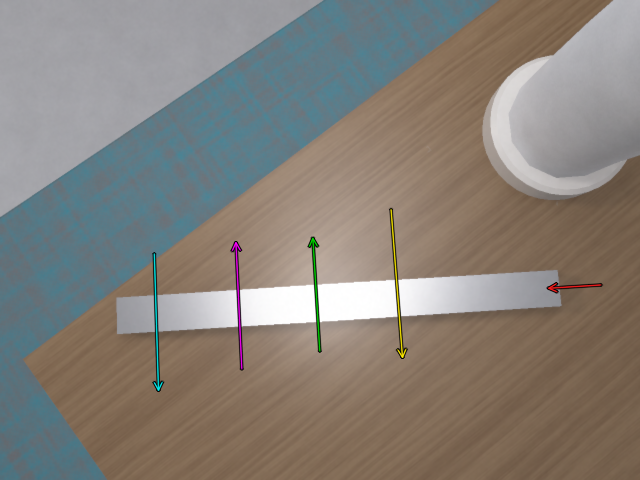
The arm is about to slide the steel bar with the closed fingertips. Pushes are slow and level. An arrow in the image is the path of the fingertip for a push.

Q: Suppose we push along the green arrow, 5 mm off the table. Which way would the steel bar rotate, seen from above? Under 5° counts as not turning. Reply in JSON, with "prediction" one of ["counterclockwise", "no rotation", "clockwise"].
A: {"prediction": "clockwise"}
